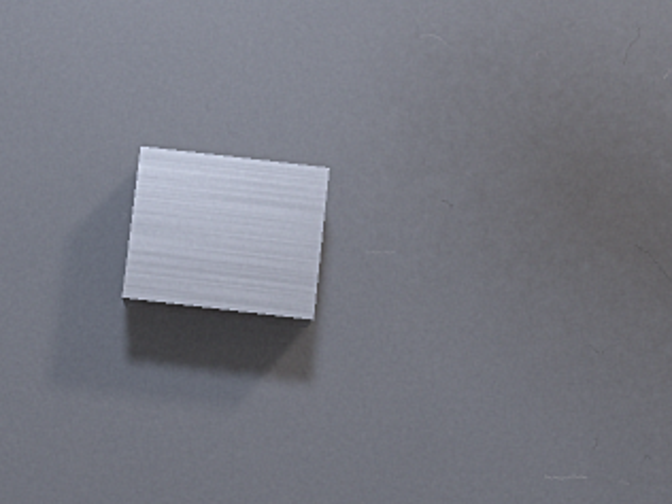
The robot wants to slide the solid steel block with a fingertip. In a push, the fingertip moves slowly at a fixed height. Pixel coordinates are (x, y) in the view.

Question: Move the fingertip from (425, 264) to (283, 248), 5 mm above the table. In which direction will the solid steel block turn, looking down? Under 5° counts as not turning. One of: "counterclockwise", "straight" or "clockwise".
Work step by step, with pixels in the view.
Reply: In the view, it goes mostly left.
The center of mass is at (225, 238).
The push's line passes through the center of mass.
Pushing left, through the center of mass, slides it with almost no turn.
Answer: straight
